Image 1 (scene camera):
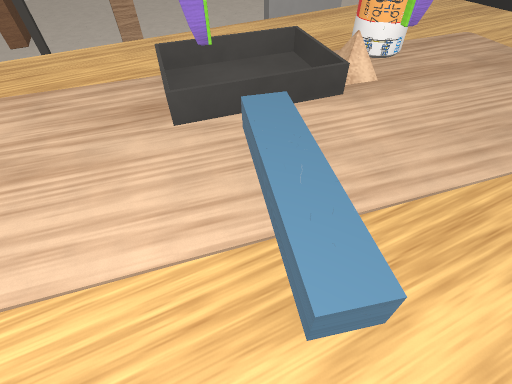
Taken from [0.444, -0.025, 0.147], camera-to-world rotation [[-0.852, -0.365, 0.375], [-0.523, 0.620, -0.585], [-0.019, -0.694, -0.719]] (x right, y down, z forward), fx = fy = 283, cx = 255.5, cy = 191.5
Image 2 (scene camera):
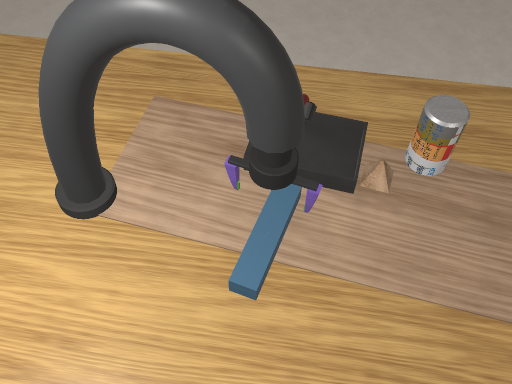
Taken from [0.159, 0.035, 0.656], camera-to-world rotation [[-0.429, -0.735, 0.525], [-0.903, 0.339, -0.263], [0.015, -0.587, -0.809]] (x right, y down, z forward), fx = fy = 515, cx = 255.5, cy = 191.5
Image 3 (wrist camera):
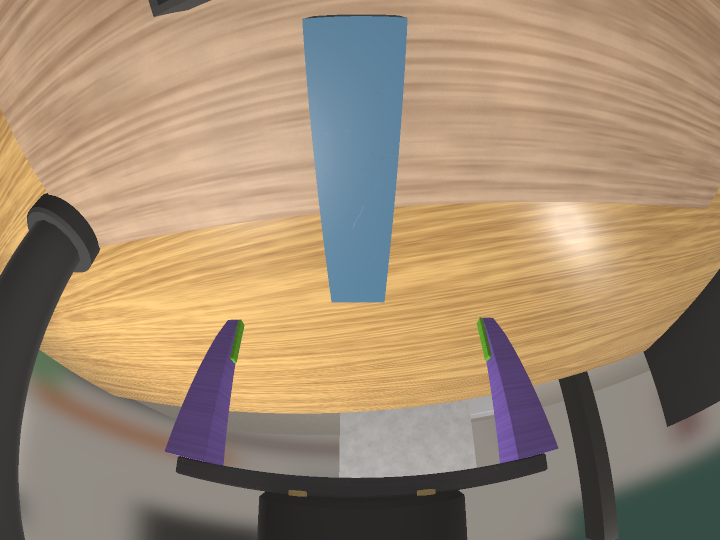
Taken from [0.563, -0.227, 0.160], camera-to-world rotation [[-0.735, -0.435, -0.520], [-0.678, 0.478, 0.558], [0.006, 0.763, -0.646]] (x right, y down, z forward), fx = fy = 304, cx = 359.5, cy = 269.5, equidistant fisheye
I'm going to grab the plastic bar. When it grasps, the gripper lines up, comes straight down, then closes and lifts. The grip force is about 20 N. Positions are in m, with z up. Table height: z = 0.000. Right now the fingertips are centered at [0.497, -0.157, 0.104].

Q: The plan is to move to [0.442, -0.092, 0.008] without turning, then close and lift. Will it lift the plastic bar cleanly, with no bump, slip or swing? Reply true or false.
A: true

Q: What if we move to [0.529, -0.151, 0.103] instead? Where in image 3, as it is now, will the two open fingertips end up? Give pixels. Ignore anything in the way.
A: [164, 290] and [414, 291]

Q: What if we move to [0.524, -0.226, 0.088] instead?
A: [288, 120] and [596, 146]
